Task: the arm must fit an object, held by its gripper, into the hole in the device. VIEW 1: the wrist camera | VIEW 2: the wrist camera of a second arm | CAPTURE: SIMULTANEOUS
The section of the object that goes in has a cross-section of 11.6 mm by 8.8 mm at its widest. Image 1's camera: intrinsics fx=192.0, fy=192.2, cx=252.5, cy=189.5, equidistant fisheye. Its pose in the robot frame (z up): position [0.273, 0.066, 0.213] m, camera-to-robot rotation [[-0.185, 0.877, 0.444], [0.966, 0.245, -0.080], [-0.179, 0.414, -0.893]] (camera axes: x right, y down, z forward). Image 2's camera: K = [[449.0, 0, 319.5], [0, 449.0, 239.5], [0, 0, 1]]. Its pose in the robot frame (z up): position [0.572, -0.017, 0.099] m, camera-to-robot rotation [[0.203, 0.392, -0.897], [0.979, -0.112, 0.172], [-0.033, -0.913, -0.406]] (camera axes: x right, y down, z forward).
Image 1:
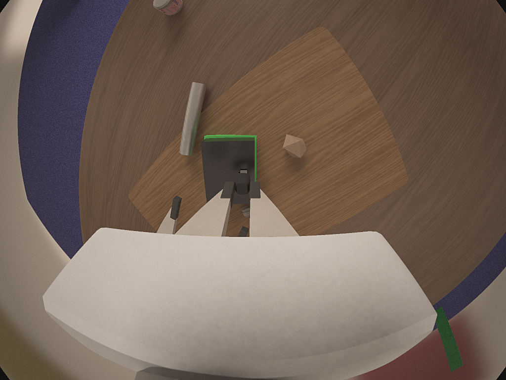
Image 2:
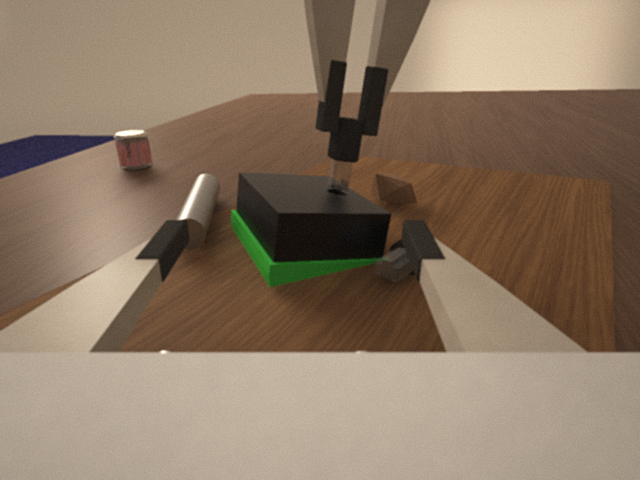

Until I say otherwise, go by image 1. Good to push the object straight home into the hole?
Yes. It's lined up and straight, so slide it straight in.
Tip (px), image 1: (243, 175)
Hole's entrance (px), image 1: (243, 174)
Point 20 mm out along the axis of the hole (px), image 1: (243, 181)
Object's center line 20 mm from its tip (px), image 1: (242, 182)
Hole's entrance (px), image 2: (337, 192)
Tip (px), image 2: (338, 187)
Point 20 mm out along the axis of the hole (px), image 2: (343, 154)
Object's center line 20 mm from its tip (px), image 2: (343, 149)
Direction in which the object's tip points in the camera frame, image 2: [-0.13, 0.93, 0.33]
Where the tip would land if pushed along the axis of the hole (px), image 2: (337, 192)
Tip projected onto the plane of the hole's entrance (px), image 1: (244, 174)
